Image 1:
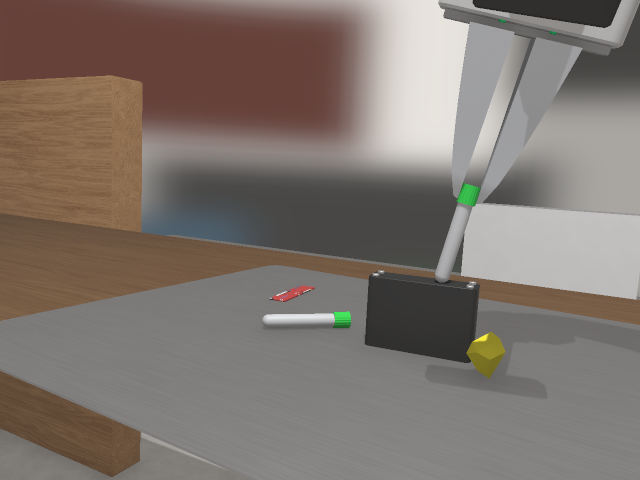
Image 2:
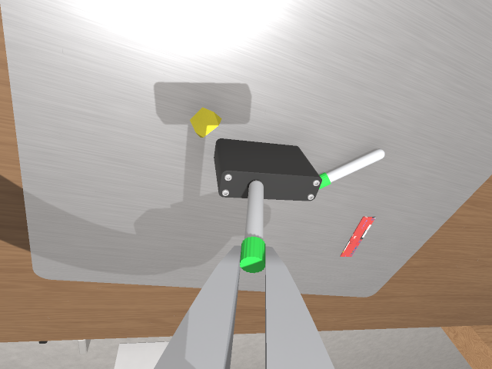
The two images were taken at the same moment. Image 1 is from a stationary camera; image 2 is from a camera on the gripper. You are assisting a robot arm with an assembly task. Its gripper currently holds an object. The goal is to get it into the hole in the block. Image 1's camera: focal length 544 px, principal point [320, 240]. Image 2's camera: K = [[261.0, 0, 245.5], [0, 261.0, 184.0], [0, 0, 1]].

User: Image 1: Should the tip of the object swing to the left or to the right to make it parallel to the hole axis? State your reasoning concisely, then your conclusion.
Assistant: Tip at [440, 282]
50 mm back along its center line: [459, 221]
If it were straight, that would be at [445, 218]
The difference has a component of 14.9 px to the right
At about 1.33 px/mm, that's 14.9 / 1.33 = 11.2 mm
Its rear end leans asin(11.2 / 50) = 13° that way, so its tip points to the left
So: Right
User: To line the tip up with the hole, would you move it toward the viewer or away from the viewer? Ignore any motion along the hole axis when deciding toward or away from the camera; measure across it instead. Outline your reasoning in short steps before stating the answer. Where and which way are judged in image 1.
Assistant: Image 1: tip at [440, 282], hole at [441, 282]
Image 2: tip at [256, 183], hole at [254, 186]
Let g be the gap along the axis, d the offset away from image 1's camera, and s the offset to the right in image 1
s ≈ -1.4 mm
In image 1 it looks -0.2 mm out along the axis: 0.98 g + 0.19 d = -0.2
In image 2 it looks -1.8 mm out along the axis: 0.61 g + 0.76 d - 0.23 s = -1.8
Solving: g = 0.4 mm, d = -3.1 mm
So: Away
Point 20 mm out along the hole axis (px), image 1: [443, 257]
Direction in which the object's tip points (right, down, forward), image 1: [-0.27, 0.95, 0.17]
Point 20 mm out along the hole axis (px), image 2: [259, 201]
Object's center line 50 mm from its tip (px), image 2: [254, 228]
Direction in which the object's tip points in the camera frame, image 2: [0.06, -0.58, 0.81]
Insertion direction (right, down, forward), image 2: [-0.17, -0.57, 0.80]
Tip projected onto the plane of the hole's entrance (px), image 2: [256, 183]
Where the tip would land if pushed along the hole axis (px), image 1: [440, 282]
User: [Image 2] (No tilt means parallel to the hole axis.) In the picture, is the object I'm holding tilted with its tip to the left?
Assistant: No
